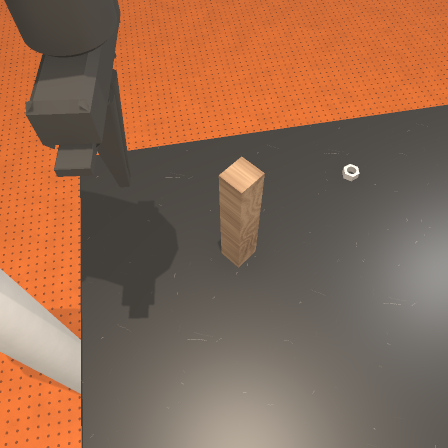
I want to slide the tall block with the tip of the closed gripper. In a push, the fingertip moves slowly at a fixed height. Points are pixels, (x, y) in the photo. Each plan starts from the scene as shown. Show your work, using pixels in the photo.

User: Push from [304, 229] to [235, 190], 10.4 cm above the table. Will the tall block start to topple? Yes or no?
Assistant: Center of mass: [239, 219]
The push is 10.4 cm up, and the edge of the base is 1.2 cm past the center of mass.
Tipping takes table friction over about 0.1, and most tables have more.
Answer: Yes

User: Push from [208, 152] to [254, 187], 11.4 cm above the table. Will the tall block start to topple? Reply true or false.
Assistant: Center of mass: [239, 219]
The push is 11.4 cm up, and the edge of the base is 1.3 cm past the center of mass.
Tipping takes table friction over about 0.1, and most tables have more.
Answer: true
